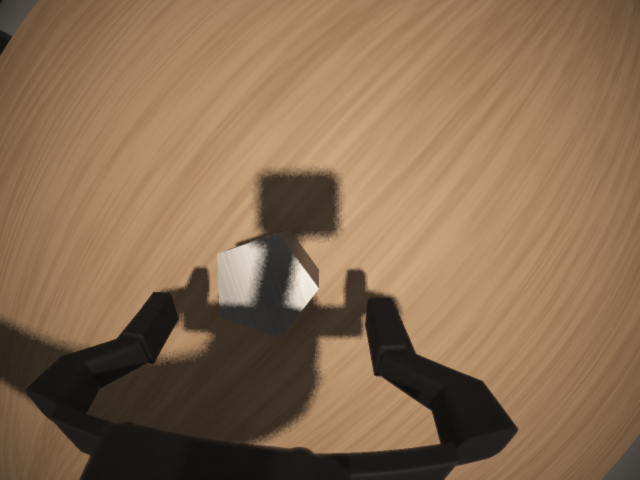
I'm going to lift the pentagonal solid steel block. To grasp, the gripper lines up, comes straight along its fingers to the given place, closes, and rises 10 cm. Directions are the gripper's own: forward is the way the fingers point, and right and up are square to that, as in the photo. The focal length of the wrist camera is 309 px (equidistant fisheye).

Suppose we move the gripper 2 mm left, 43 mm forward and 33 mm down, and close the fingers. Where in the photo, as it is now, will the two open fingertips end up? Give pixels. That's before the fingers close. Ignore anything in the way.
[213, 308] and [347, 311]

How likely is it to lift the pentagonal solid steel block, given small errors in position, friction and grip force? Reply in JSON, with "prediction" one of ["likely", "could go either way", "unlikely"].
{"prediction": "unlikely"}
